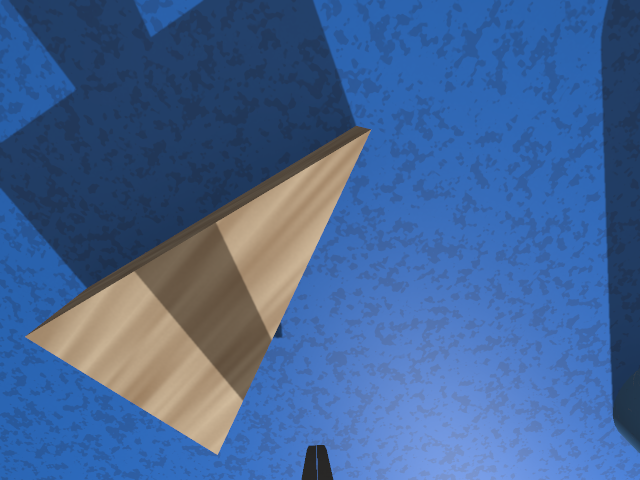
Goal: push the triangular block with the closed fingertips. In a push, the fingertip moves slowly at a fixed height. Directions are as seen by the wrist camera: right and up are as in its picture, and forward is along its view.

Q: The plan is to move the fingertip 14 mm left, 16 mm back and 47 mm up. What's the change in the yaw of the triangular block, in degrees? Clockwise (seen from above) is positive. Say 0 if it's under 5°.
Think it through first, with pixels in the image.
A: The push goes from [316, 450] to [258, 288].
In the image, it goes mostly up.
The center of mass is at [210, 297]. Projected to the push's height, it's at [203, 310].
The push's line passes right of the center of mass.
Pushing up, right of the center of mass, turns it counterclockwise.
Answer: -18
